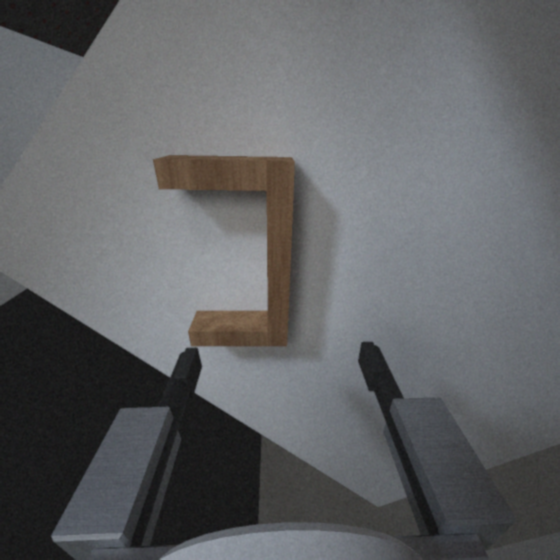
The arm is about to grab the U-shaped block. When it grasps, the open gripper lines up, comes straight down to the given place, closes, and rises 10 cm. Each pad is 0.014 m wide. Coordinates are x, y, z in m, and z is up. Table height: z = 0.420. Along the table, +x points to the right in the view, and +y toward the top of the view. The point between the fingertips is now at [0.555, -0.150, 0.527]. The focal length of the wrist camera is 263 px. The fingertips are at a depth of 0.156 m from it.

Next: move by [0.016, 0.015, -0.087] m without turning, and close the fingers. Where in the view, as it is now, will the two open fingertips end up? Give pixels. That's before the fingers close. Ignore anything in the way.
[241, 267] and [352, 263]

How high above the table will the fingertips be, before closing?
0.020 m

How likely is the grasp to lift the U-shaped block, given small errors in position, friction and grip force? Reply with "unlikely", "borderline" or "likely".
likely
